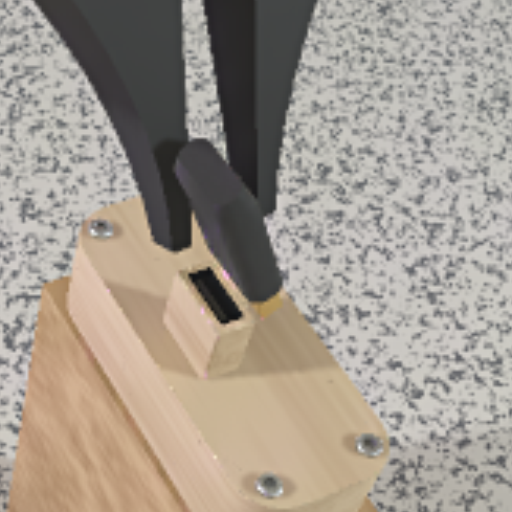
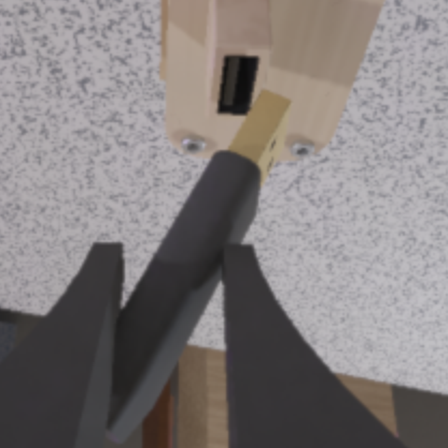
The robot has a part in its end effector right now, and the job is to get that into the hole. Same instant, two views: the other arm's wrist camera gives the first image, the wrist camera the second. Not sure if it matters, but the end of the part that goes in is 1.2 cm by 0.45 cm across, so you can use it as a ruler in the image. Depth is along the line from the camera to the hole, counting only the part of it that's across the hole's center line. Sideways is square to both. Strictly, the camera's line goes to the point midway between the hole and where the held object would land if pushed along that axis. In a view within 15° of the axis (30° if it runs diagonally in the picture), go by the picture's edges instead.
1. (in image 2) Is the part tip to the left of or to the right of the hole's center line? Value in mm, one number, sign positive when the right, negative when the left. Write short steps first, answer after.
Tip at (274, 118), hole at (237, 86)
Gap along the axis ≈ 3.2 mm
Pushed straight in, it lands at (273, 101)
Its miss has a component of 35.0 px to the right
Scale that way ≈ 6.95 px/mm
Offset = 35.0 / 6.95 = 5.0 mm
Final answer: 5.0
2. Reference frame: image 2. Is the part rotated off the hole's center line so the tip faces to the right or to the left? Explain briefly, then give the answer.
Tip at (274, 118)
30 mm back along its center line: (176, 291)
If it were straight, that would be at (285, 308)
The difference has a component of 109.1 px to the left
At about 7.9 px/mm, that's 109.1 / 7.9 = 13.8 mm
Its rear end leans asin(13.8 / 30) = 27° that way, so its tip points to the right
Final answer: Right
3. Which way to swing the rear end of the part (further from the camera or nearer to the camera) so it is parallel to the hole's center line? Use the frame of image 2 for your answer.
Nearer
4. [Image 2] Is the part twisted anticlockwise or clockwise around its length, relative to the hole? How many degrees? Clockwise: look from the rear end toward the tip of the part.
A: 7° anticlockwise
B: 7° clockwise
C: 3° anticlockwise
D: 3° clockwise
C
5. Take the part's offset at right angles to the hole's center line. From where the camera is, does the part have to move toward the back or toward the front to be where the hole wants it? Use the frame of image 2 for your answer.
front
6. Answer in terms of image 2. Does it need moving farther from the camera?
No.
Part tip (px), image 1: (254, 287)
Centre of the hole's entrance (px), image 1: (215, 295)
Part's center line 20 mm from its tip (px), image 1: (238, 246)
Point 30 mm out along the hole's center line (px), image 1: (252, 182)
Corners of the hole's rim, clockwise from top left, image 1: (186, 274), (210, 266), (245, 317), (221, 325)
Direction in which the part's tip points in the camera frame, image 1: [0.31, 0.29, 0.90]
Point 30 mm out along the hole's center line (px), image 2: (243, 274)
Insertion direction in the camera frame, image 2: [0.00, -0.88, 0.47]
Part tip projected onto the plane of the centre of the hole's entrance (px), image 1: (250, 298)
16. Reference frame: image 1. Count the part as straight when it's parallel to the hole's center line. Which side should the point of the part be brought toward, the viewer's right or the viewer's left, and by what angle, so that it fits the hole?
The viewer's left, 14°
